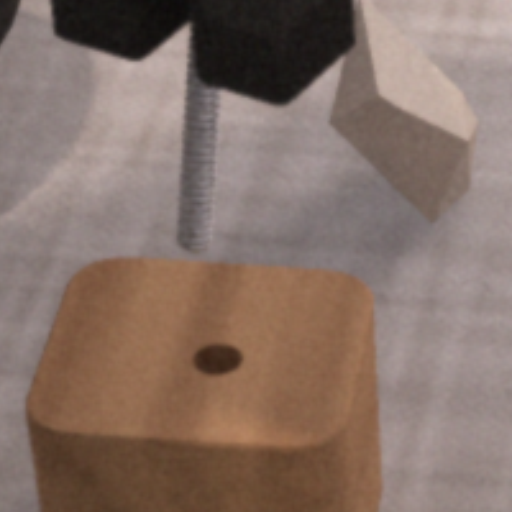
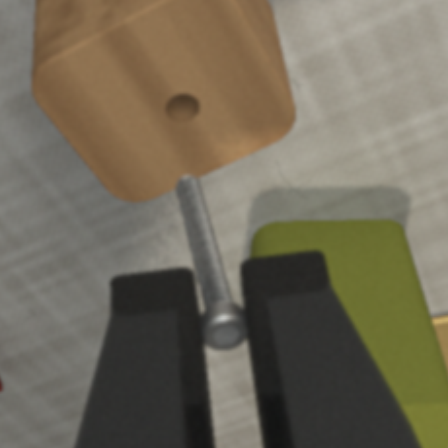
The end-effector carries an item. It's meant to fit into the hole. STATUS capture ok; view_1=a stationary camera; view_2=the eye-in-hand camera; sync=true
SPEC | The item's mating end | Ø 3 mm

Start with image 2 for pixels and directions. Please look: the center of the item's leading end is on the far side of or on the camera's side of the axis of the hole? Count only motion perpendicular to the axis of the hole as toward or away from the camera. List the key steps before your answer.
Image 2: tip at (187, 185), hole at (182, 108)
Image 1: tip at (193, 243), hole at (217, 359)
Let g be the gap along the axis, d the offset away from image 2's camera, and s the offset to the right in image 2
s ≈ -0.4 mm
In image 2 it looks 8.7 mm out along the axis: 0.6 g + 0.8 d = 8.7
In image 1 it looks 9.7 mm out along the axis: 0.78 g - 0.5 d - 0.37 s = 9.7
Solving: g = 13.0 mm, d = 1.1 mm
So: far side
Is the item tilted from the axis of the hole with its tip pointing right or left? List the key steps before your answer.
Tip at (187, 185)
20 mm back along its center line: (216, 295)
If it were straight, that would be at (201, 313)
The difference has a component of 16.4 px right
At about 9.84 px/mm, that's 16.4 / 9.84 = 1.7 mm
Its back end leans asin(1.7 / 20) = 5° that way, so its tip points left
So: left
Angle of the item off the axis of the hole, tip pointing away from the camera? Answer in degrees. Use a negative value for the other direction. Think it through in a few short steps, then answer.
Tip at (187, 185)
20 mm back along its center line: (216, 295)
If it were straight, that would be at (201, 313)
The difference has a component of 14.7 px towards the camera
At about 6.62 px/mm, that's 14.7 / 6.62 = 2.2 mm
Its back end leans asin(2.2 / 20) = 6° that way, so its tip points away from the camera
So: 6
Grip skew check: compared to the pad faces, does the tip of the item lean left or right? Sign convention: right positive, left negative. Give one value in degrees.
-5
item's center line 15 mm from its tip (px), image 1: (204, 86)
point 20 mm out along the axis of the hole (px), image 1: (199, 167)
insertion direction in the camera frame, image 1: [-0.06, 0.74, 0.67]
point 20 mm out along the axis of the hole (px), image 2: (195, 218)
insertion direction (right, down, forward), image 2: [-0.07, -0.75, 0.66]
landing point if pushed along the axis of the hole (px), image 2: (180, 116)
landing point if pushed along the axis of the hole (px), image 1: (205, 365)
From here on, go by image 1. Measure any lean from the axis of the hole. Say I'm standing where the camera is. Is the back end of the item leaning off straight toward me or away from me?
Away
